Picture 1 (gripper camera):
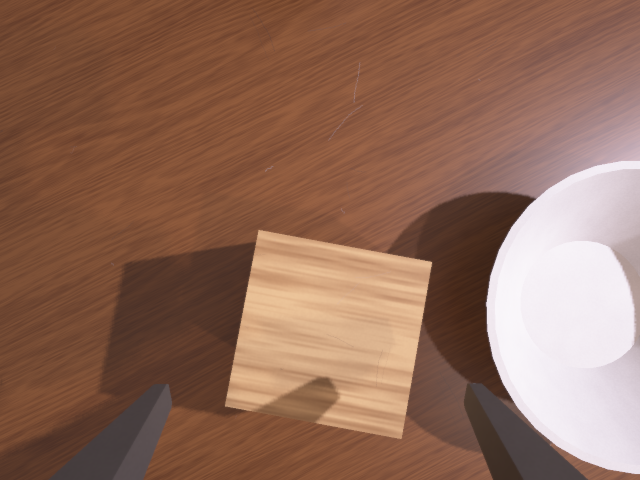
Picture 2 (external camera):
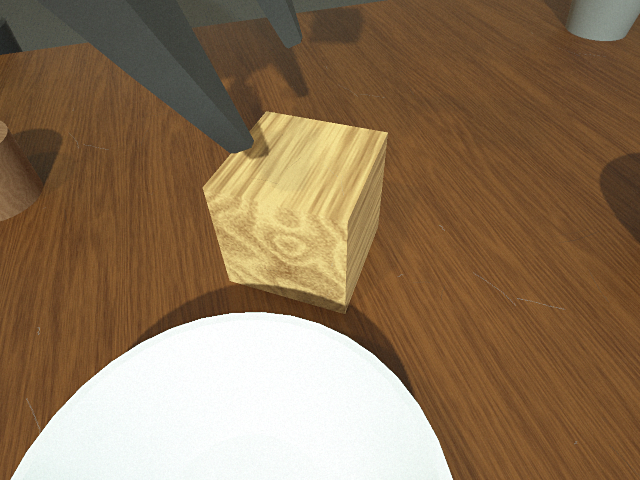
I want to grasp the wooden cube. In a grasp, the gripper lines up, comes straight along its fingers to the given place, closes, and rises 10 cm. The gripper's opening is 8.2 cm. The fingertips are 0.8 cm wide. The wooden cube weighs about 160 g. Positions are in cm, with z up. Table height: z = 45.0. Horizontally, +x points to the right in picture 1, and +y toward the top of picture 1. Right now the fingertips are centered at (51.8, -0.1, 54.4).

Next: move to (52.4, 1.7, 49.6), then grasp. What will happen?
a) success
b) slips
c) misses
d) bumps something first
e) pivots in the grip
a

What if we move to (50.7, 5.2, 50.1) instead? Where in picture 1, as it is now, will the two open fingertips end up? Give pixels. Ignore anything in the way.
(186, 216) and (394, 216)

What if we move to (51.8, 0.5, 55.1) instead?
(161, 379) and (474, 378)

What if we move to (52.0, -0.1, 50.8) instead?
(211, 358) and (431, 358)

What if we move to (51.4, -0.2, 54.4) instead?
(155, 396) and (450, 395)
